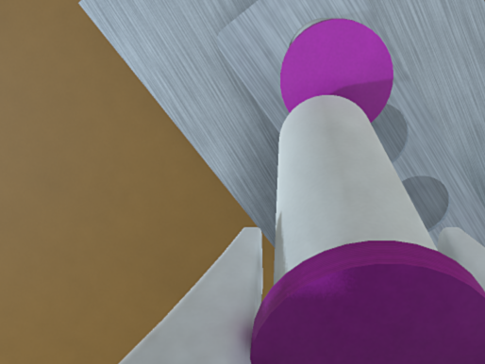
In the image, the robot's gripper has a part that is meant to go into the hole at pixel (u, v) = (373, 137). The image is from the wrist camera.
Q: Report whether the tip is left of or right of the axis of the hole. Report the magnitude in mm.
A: Left, 23.4 mm
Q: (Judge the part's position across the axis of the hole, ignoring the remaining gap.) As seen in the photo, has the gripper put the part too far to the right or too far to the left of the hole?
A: It has put it too far to the left.
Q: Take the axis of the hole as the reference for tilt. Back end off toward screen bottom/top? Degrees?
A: Toward screen bottom, 2°
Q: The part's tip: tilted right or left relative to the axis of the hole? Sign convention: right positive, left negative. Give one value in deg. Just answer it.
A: 0
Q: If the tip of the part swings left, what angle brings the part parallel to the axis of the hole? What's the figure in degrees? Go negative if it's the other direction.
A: 0
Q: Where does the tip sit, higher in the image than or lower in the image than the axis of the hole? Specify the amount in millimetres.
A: Higher, 13.7 mm
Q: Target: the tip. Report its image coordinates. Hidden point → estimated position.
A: [325, 141]
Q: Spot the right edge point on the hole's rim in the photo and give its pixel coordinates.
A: [408, 137]
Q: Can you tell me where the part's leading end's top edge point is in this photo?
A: [327, 99]
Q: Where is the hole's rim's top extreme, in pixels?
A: [377, 102]
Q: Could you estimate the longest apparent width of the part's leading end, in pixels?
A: 85 px
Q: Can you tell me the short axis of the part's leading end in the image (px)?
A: 80 px
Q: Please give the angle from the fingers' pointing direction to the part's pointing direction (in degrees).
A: 0°
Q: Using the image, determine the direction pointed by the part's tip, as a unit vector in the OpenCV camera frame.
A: [0.03, -0.49, 0.87]
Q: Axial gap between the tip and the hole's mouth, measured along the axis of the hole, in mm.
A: 55.6 mm
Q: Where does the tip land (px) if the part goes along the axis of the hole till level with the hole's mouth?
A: [314, 100]
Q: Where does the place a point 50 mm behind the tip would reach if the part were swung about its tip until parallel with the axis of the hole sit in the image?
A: [344, 214]
